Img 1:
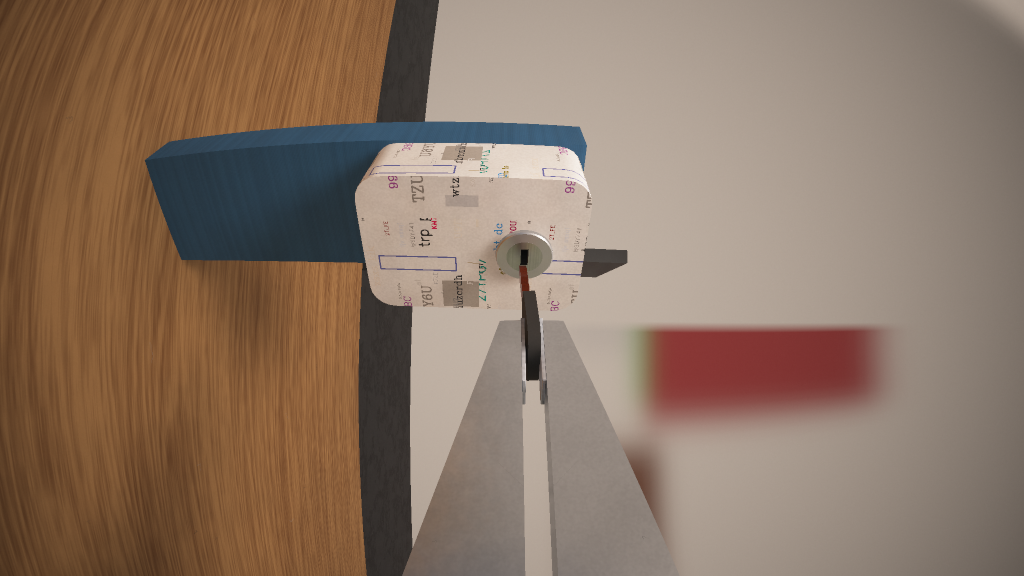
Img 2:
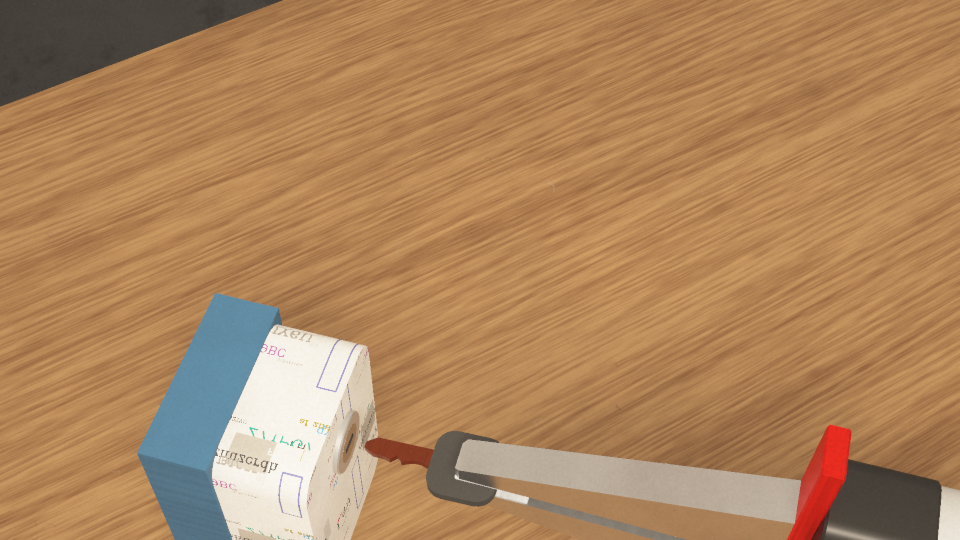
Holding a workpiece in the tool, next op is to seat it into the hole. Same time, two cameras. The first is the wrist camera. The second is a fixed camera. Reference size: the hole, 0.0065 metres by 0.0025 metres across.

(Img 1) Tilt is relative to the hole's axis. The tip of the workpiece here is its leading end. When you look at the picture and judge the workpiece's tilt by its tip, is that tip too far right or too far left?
The tip is too far left.

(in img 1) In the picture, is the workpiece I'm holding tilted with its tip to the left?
Yes

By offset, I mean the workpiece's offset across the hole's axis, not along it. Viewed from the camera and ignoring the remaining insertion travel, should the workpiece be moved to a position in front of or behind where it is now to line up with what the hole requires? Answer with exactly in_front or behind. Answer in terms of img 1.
in_front

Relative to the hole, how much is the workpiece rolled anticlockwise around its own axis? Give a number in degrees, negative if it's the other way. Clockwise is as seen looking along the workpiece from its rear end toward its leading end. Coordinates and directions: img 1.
2

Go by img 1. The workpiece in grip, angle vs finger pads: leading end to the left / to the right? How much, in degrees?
Left, 3 degrees

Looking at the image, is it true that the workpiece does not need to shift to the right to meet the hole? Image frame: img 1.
No

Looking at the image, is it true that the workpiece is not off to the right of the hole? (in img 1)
Yes
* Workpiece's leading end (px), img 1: [522, 267]
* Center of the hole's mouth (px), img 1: [524, 257]
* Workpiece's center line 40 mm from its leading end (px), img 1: [533, 360]
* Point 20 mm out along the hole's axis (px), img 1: [525, 296]
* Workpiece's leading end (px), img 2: [365, 445]
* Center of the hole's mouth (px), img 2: [349, 443]
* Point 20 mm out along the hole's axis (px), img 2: [413, 459]
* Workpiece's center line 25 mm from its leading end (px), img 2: [446, 463]
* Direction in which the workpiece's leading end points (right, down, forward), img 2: [-0.96, -0.19, 0.19]
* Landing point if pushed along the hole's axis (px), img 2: [350, 442]
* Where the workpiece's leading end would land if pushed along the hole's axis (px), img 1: [522, 259]

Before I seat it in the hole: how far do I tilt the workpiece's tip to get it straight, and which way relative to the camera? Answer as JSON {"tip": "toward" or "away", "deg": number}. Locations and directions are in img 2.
{"tip": "toward", "deg": 3}

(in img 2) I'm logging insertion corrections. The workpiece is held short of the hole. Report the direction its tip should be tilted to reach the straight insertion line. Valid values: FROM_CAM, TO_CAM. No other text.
TO_CAM
